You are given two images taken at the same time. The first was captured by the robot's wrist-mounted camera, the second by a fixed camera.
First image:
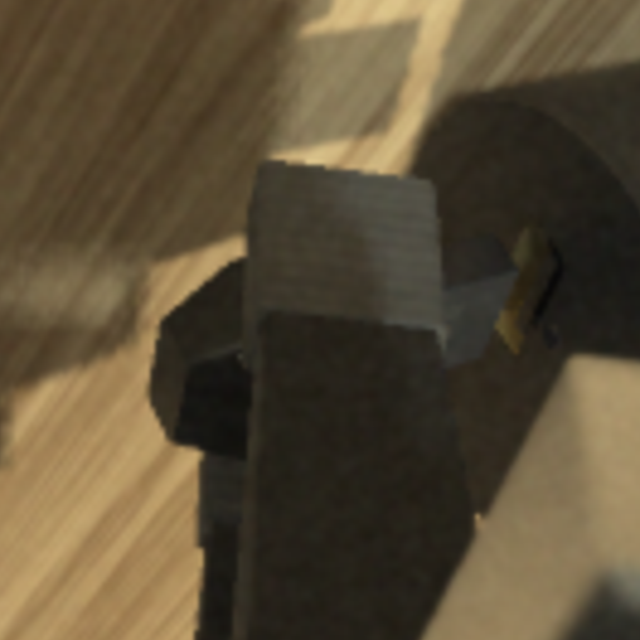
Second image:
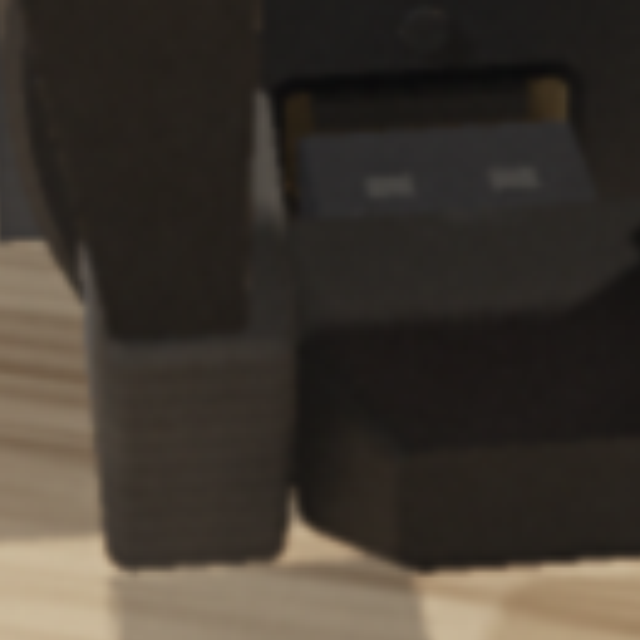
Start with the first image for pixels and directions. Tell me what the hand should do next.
It's lined up and straight, so guide it straight in.
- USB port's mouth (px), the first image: [521, 289]
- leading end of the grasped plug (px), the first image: [488, 296]
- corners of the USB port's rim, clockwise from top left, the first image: [528, 219], [559, 263], [514, 355], [486, 313]
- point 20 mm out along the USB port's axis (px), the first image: [315, 342]
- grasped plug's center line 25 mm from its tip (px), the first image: [220, 367]
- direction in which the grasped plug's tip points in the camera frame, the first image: [0.90, -0.20, 0.40]
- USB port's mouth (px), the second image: [425, 137]
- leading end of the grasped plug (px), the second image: [434, 172]
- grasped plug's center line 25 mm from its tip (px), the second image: [518, 448]
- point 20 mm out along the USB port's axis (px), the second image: [486, 348]
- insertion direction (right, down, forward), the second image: [-0.07, -0.44, 0.89]
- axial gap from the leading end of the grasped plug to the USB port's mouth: 3.3 mm
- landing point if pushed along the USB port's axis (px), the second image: [425, 140]
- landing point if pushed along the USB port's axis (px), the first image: [520, 288]
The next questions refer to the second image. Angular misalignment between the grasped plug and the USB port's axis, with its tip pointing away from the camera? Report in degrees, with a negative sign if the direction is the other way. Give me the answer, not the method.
0
